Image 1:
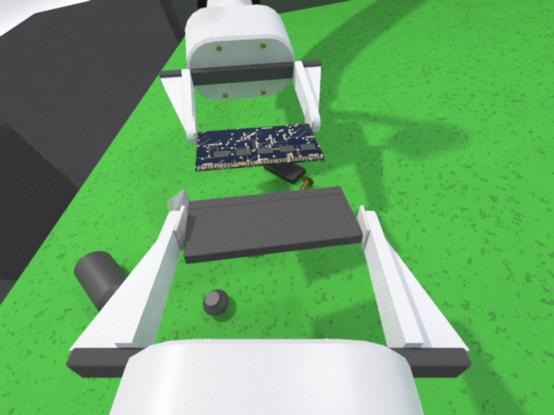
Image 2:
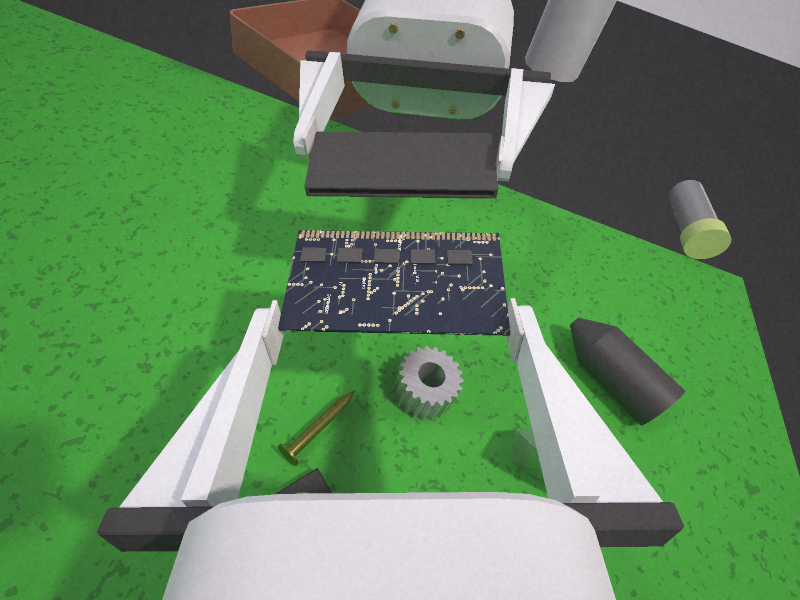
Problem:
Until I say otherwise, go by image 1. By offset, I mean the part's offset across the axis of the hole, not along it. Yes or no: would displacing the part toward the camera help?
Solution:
No
